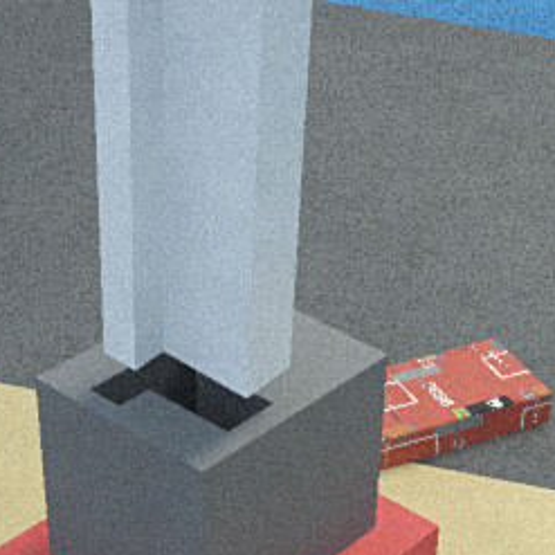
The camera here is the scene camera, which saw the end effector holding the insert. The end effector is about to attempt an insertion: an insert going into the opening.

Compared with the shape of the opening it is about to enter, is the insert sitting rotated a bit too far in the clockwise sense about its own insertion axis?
No
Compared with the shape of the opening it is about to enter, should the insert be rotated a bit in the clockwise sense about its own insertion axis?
Yes
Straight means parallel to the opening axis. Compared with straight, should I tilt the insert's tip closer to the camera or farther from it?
Closer to the camera.
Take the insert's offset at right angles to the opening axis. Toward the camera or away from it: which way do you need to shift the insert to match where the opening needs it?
Toward
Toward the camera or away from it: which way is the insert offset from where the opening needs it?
Away
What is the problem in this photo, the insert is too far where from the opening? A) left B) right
B
